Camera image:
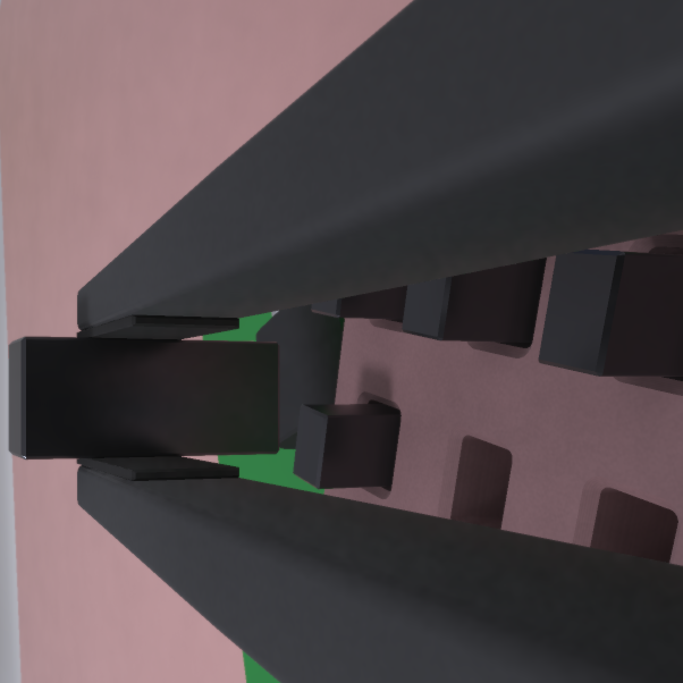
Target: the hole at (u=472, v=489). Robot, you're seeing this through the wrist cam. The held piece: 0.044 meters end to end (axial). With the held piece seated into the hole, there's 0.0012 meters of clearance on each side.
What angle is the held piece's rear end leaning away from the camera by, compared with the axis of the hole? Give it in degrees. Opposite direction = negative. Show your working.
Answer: If it were straight, the held piece would be seen about 62° from end-on
It's seen about 63° from end-on
Its rear end leans 63 - 62 = 1° further from the camera, so its leading end points nearer to the camera
=> 1
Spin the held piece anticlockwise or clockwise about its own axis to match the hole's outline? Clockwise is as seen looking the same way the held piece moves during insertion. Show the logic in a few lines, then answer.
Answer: Across its leading end, its midline runs from [264, 448] to [264, 347]
Matched to the hole, that would run from [259, 446] to [269, 348]
So it's rolled about 12° anticlockwise
=> Clockwise
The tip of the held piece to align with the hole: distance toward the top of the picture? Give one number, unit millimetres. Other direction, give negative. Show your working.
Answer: Leading end at [264, 397], hole at [472, 489]
Gap along the axis ≈ 58.5 mm
Pushed straight in, it lands at [534, 396]
Its miss has a component of 91.3 px toward the top of the picture
Scale that way ≈ 4.9 px/mm
Offset = 91.3 / 4.9 = 18.6 mm
=> -18.6
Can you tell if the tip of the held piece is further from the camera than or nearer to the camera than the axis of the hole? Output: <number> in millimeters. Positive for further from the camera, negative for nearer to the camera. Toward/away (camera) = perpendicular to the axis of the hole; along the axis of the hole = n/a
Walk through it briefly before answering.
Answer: Leading end at [264, 397], hole at [472, 489]
Gap along the axis ≈ 58.5 mm
Pushed straight in, it lands at [534, 396]
Its miss has a component of 67.3 px nearer to the camera
Scale that way ≈ 3.68 px/mm
Offset = 67.3 / 3.68 = 18.3 mm
=> -18.3
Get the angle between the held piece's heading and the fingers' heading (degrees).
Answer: 90°
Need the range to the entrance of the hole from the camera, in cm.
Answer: 19.1 cm
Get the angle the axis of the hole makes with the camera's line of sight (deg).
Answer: 49°
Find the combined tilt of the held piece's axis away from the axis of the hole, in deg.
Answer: 0°
